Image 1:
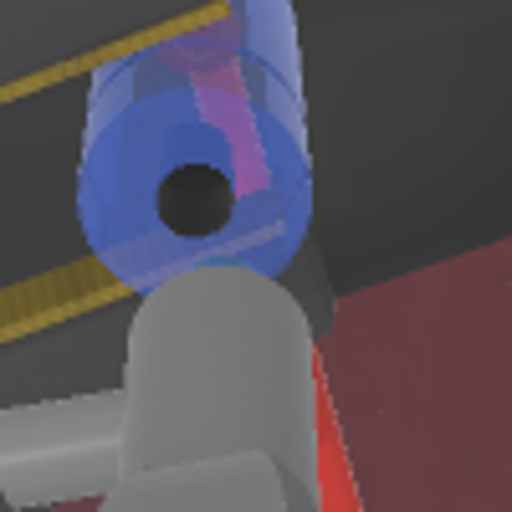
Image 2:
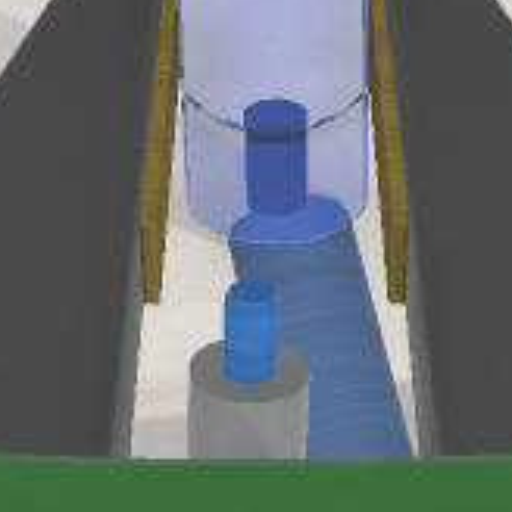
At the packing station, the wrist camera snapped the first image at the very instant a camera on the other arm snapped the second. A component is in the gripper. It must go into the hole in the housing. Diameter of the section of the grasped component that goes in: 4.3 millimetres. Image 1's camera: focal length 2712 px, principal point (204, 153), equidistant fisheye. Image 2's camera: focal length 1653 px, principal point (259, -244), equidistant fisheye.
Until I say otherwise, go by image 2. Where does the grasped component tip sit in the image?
(252, 290)
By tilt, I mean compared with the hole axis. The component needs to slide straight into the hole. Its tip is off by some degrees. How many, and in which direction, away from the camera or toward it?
2 degrees, away from the camera.
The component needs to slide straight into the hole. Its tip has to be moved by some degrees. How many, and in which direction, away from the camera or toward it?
2 degrees, toward the camera.
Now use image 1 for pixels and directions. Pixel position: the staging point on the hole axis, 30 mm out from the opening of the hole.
(191, 430)
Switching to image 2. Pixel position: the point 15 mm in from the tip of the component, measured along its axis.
(246, 447)
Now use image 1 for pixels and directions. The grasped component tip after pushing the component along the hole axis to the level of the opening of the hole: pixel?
(220, 228)
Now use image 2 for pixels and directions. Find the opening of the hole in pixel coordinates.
(277, 200)
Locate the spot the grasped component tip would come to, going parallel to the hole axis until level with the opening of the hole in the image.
(249, 195)
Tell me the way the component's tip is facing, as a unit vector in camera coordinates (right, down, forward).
[0.03, -0.98, -0.22]
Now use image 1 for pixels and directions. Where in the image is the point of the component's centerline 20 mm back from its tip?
(218, 472)
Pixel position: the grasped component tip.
(221, 285)
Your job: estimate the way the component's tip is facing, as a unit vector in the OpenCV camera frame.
[0.01, -0.40, 0.92]
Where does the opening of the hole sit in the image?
(194, 200)
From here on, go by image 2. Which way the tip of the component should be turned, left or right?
It should be turned to the left.
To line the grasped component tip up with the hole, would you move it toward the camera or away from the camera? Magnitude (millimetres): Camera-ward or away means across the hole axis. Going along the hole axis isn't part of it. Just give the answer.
Toward, 1 mm
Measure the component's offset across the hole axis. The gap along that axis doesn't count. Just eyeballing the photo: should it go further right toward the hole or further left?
It should go further right.
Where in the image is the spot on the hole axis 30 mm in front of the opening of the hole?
(284, 510)
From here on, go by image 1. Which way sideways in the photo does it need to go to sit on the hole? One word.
left
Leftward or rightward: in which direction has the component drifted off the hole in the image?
Rightward
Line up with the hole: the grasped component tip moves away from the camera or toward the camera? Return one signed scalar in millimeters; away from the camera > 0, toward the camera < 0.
-2
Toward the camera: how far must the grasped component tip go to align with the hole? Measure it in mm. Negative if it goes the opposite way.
+2
